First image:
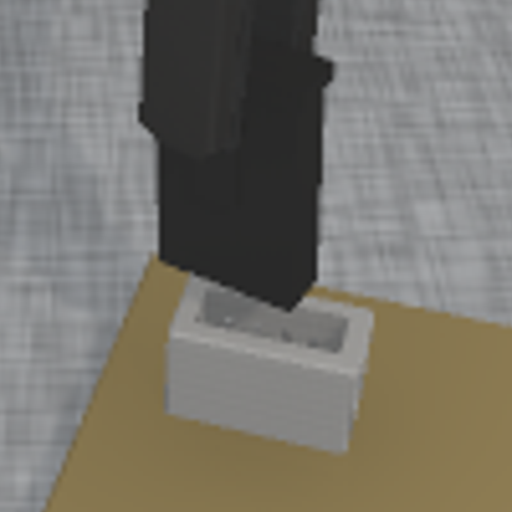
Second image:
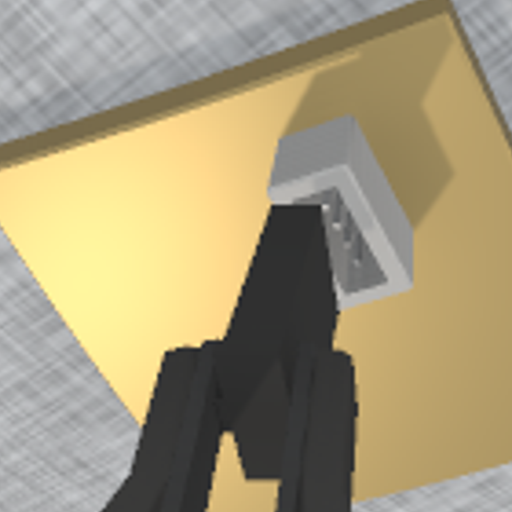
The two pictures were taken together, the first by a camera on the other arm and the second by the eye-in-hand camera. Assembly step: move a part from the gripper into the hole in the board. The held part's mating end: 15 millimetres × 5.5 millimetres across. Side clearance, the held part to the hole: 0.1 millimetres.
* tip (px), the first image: [237, 273]
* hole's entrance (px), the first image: [272, 319]
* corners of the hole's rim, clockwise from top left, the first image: [207, 287], [350, 317], [340, 354], [194, 322]
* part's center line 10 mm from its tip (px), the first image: [237, 197]
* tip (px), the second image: [306, 259]
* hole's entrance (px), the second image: [340, 242]
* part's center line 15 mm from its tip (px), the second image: [283, 341]
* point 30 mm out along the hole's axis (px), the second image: [320, 421]
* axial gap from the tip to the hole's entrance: 7.1 mm
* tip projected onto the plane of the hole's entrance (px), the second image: [311, 223]
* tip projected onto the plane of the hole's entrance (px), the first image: [232, 324]
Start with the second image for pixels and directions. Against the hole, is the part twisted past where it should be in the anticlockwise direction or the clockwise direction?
clockwise
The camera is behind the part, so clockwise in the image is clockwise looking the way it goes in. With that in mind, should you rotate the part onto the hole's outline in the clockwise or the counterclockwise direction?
Rotate it in the counterclockwise direction.
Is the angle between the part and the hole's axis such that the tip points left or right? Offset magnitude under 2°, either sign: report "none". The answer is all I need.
right
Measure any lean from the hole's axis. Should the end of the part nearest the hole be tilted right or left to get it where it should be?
left
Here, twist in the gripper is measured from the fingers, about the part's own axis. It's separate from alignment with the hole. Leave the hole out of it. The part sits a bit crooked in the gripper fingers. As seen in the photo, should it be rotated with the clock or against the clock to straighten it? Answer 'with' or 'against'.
with
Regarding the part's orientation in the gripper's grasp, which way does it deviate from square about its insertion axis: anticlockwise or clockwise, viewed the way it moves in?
Anticlockwise
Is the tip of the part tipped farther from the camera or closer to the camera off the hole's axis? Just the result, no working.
farther
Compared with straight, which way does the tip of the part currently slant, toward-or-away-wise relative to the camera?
Away from the camera
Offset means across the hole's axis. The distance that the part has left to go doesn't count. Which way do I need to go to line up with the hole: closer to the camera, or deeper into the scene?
Deeper into the scene.
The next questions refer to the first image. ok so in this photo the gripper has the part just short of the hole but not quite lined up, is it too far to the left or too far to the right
too far to the left
